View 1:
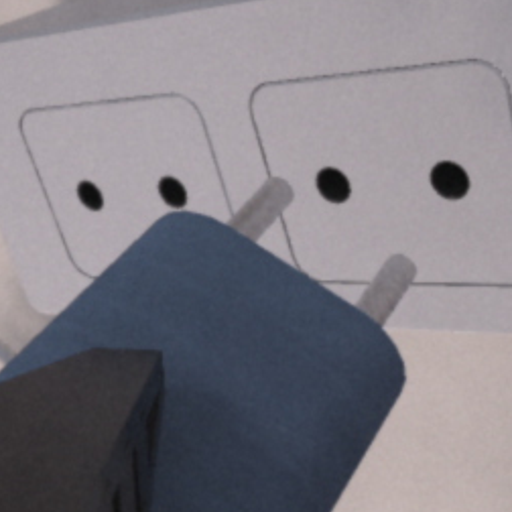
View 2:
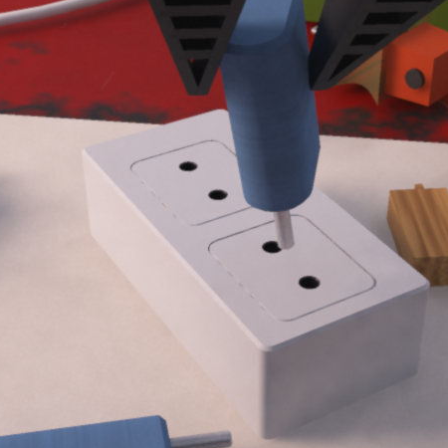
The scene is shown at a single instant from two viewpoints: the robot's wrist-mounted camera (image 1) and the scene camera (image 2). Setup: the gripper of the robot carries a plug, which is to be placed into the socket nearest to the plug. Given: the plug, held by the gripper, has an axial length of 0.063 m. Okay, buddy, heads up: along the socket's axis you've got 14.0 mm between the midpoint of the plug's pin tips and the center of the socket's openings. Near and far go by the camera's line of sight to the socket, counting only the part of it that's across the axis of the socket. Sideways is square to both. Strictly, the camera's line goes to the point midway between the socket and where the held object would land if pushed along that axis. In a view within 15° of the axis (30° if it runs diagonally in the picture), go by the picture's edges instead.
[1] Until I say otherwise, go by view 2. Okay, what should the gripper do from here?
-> Swing the plug's rear end 8° right and 4° away from the camera, pivoting on its tip. Twist it 40° counterclockwise, as seen from its rear end. Then guide it straight in.

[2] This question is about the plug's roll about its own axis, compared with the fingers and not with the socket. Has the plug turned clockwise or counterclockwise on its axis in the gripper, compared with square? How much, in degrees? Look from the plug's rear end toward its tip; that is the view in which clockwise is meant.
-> clockwise, 26°

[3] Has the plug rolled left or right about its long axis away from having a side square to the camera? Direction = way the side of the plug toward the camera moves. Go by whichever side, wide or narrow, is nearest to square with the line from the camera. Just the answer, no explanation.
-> left
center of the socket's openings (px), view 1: (389, 183)
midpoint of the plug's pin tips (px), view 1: (342, 226)
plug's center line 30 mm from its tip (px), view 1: (217, 383)
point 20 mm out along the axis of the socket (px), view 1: (320, 246)
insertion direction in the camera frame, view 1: [0.45, -0.43, 0.79]
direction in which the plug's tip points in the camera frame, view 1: [0.43, -0.56, 0.71]
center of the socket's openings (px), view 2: (290, 264)
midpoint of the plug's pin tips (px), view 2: (291, 222)
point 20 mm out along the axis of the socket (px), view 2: (292, 204)
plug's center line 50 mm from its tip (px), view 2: (266, 60)
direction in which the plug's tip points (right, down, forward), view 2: [0.14, 0.75, 0.65]
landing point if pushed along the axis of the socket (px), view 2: (289, 264)
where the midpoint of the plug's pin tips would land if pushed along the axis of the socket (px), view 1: (388, 183)
